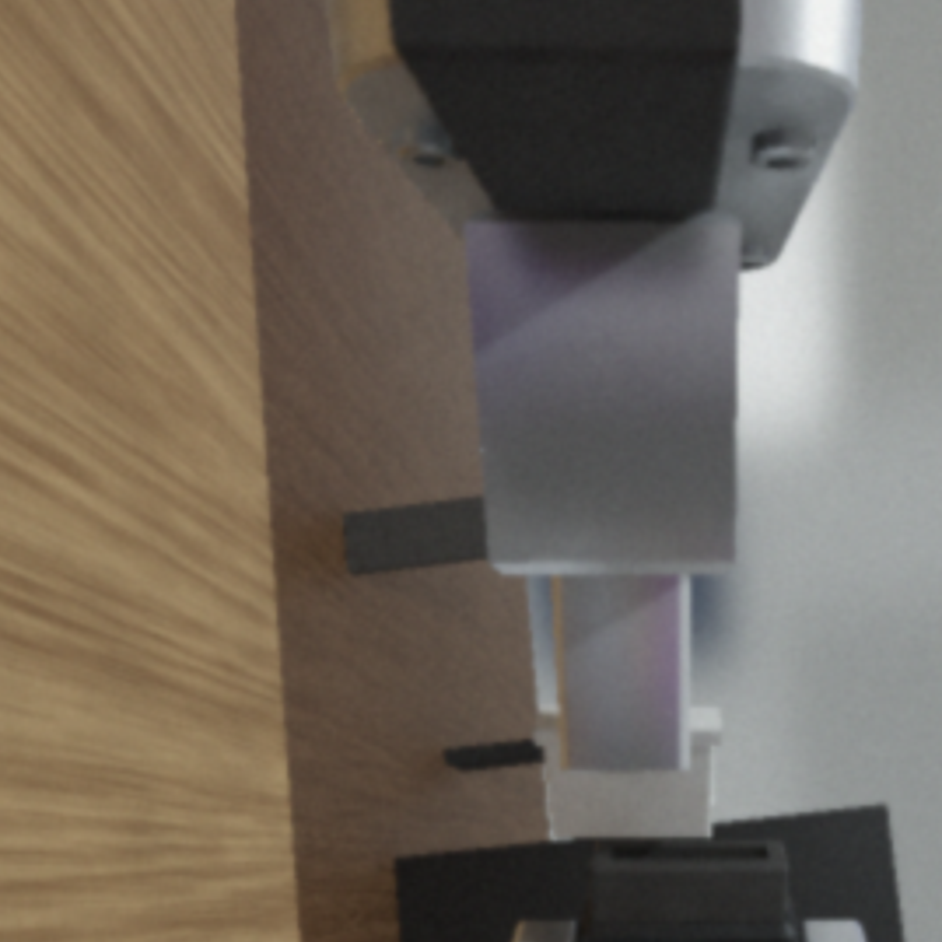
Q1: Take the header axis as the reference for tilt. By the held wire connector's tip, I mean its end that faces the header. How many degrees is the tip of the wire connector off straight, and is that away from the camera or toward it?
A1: 18°, away from the camera
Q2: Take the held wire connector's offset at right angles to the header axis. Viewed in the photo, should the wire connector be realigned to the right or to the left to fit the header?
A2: Right
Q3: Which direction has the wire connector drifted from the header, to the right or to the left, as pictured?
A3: It has drifted to the left.
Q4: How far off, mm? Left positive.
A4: 7 mm
